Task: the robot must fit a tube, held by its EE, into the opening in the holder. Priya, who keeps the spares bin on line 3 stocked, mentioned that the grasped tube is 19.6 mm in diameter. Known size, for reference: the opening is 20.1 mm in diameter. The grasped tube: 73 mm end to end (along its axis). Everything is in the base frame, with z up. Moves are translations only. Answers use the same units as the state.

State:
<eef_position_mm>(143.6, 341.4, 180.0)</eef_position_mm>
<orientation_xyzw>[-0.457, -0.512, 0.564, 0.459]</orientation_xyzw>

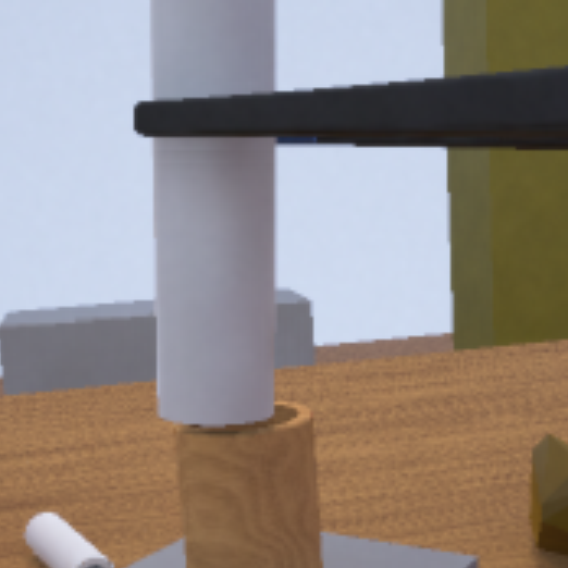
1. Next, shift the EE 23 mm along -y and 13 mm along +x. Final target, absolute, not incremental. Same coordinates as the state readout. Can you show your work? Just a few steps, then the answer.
Now at (143.6, 341.4, 180.0)
Move by (13.0, -23.0, 0.0)
x: 143.6 + 13.0 = 156.6
y: 341.4 - 23.0 = 318.4
z: 180.0 + 0.0 = 180.0
Final answer: (156.6, 318.4, 180.0)
